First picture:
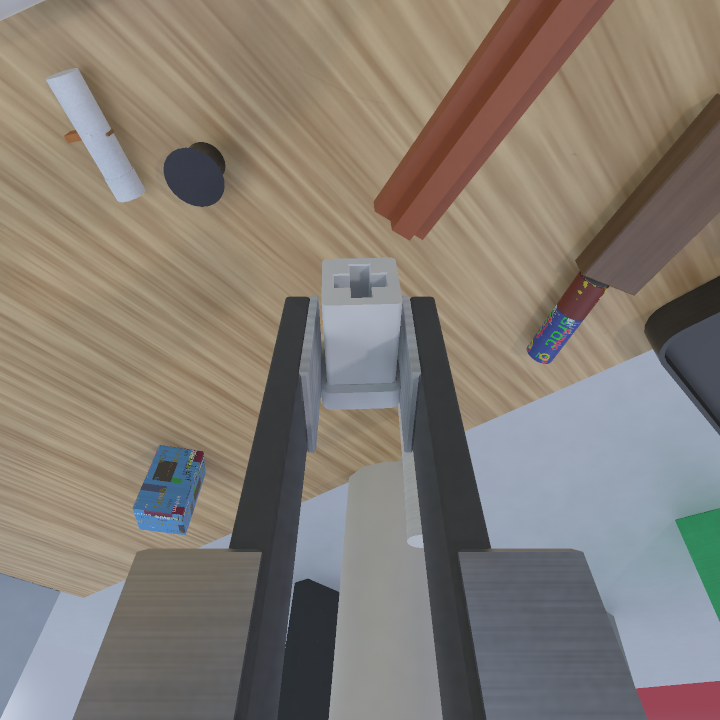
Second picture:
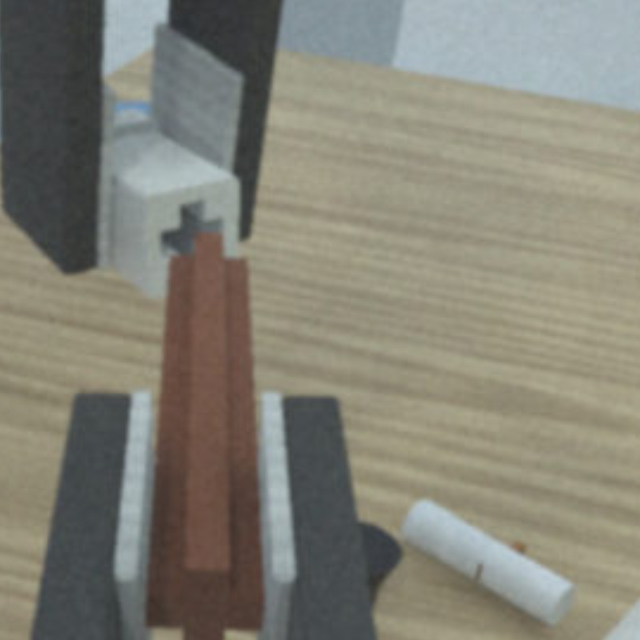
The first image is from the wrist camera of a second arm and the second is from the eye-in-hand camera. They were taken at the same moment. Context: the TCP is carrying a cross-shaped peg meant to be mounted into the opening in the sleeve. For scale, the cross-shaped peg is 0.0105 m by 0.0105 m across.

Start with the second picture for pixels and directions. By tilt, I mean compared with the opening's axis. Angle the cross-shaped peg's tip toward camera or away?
toward

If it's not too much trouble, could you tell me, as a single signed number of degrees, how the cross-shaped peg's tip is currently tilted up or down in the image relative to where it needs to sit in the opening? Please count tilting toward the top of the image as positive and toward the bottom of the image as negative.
+21°

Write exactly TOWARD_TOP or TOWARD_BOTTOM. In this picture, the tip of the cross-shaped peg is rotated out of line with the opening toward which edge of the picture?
TOWARD_TOP

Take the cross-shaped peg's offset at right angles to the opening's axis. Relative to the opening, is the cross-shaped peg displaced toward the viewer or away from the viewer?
Toward the viewer

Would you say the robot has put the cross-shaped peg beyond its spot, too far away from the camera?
No

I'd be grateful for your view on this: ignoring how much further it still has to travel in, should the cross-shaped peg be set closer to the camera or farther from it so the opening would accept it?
farther
